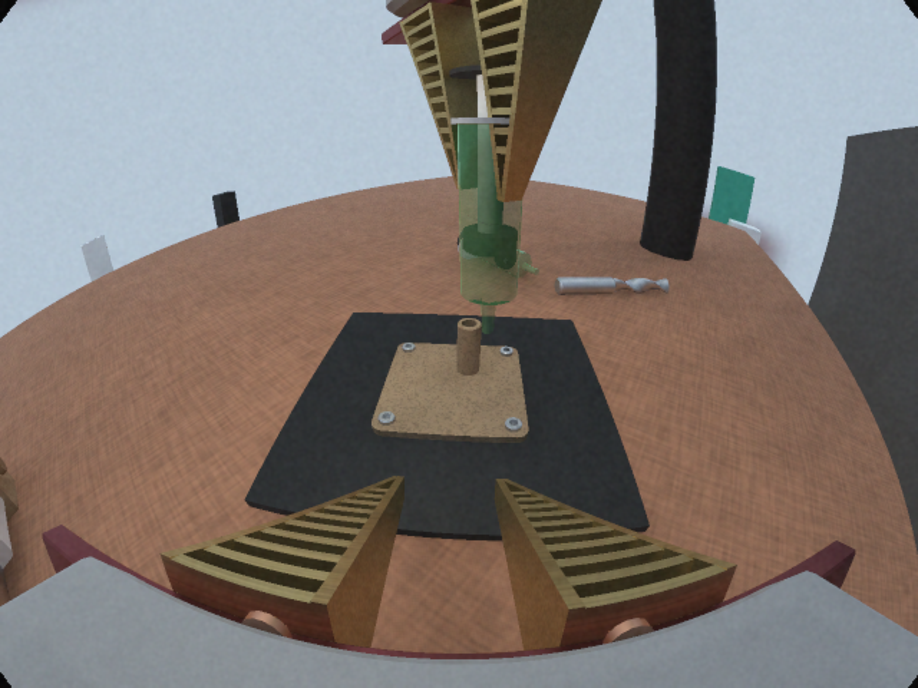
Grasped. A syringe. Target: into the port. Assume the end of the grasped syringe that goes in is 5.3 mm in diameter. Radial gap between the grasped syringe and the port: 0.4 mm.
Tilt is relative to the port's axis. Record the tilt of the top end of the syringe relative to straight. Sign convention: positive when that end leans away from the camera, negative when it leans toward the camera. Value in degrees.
-3°

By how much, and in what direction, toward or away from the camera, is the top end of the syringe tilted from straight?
3° toward the camera

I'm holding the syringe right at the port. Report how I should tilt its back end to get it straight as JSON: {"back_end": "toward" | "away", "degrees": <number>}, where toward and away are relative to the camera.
{"back_end": "away", "degrees": 3}

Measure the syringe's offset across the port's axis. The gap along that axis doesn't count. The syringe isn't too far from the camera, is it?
No, it isn't.

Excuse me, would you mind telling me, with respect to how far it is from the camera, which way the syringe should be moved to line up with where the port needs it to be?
Farther from the camera

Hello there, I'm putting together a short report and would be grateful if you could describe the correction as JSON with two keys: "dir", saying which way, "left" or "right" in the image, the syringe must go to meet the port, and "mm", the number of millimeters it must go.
{"dir": "left", "mm": 7.1}
